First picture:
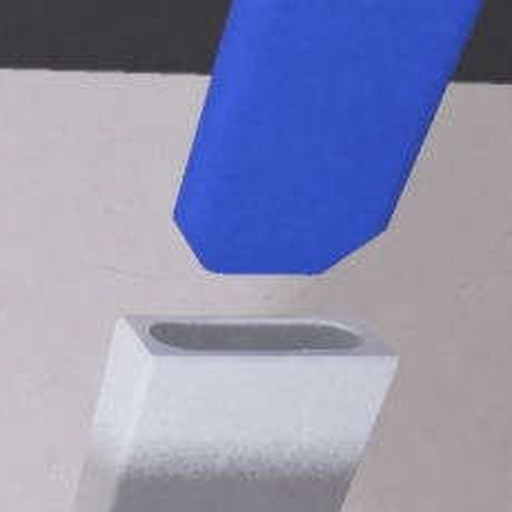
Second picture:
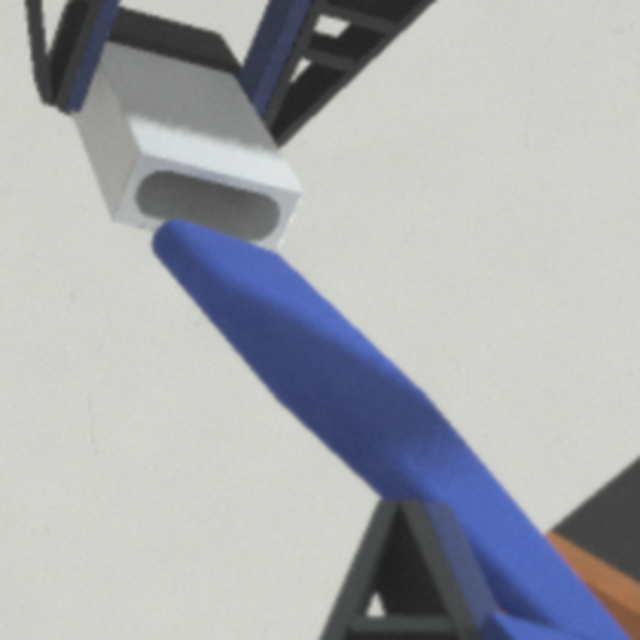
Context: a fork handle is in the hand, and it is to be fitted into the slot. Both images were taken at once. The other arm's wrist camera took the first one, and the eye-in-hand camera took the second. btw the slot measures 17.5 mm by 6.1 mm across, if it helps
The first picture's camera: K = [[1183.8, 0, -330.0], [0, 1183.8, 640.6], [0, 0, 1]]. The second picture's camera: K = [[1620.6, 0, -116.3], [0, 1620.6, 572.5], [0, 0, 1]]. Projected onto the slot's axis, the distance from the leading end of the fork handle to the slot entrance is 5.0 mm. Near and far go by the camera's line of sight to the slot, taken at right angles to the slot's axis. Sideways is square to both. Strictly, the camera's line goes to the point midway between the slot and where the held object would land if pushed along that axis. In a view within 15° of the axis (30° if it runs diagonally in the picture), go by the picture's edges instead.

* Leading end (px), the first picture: (262, 265)
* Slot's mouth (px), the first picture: (255, 334)
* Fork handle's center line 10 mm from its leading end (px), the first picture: (304, 146)
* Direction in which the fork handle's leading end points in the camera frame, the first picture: [0.04, 0.68, 0.73]
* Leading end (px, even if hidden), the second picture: (208, 245)
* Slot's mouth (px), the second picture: (207, 206)
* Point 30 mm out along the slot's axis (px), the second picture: (271, 335)
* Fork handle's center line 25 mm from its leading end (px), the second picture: (283, 324)
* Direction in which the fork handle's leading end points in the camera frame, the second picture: [-0.13, -0.49, 0.86]
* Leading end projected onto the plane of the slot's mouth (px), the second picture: (199, 226)
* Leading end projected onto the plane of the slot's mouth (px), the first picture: (245, 322)
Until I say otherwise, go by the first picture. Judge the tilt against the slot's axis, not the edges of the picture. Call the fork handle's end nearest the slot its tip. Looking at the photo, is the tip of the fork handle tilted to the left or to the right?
To the left.
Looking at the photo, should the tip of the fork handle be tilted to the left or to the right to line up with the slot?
To the right.
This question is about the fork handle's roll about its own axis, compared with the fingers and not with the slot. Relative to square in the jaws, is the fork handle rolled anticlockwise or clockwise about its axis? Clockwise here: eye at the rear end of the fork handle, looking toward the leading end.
Clockwise
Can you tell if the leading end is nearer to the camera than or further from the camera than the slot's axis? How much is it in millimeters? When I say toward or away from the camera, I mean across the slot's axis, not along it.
2 mm further
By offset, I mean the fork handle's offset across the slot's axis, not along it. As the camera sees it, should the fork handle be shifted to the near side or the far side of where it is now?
the near side
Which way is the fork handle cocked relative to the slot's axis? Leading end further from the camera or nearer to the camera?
Further
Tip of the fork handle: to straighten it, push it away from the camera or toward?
Toward
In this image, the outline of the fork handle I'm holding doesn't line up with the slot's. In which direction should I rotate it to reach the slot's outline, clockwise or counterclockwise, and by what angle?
Counterclockwise, 5°.
